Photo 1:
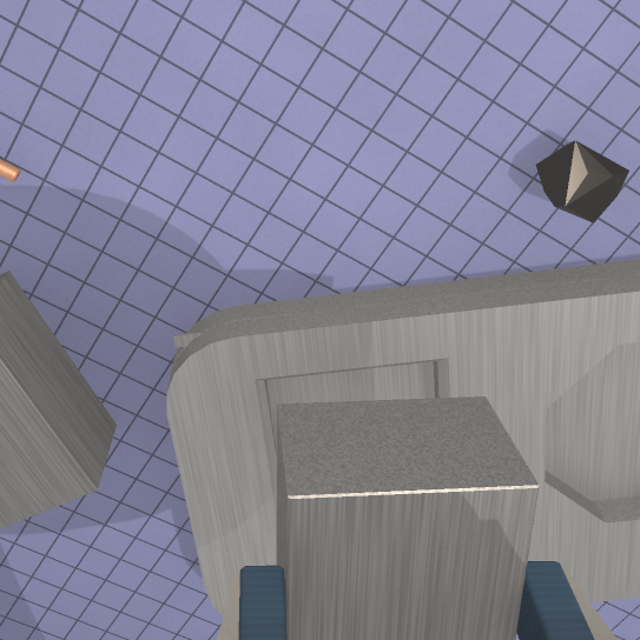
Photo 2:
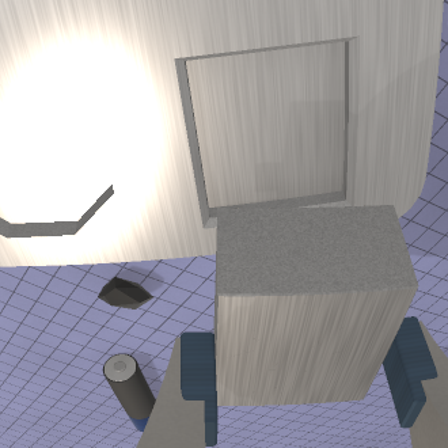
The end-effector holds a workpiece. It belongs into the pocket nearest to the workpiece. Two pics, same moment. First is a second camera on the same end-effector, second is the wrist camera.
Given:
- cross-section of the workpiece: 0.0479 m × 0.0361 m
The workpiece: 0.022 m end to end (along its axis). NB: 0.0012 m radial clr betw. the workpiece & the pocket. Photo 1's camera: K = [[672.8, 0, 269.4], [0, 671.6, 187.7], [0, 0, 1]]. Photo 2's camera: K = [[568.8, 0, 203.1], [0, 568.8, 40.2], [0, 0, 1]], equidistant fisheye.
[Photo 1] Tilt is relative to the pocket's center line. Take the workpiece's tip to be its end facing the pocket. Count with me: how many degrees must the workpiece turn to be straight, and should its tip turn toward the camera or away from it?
2 degrees, toward the camera.
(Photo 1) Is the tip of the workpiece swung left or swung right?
It's swung left.
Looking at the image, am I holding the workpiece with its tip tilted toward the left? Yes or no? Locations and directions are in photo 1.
Yes
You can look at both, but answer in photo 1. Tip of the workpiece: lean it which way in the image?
Right
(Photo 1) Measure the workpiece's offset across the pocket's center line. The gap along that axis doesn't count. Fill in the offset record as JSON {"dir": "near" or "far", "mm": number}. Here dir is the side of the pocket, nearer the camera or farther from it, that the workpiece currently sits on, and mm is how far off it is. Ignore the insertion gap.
{"dir": "near", "mm": 17.2}
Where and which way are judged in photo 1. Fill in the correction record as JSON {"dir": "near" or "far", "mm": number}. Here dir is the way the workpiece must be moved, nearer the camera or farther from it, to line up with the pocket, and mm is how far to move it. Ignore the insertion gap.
{"dir": "far", "mm": 17.2}
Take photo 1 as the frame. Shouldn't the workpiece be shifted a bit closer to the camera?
No
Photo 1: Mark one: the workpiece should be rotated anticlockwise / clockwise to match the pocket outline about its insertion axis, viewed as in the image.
anticlockwise
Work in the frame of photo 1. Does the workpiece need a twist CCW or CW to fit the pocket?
It needs a 7° twist CCW.
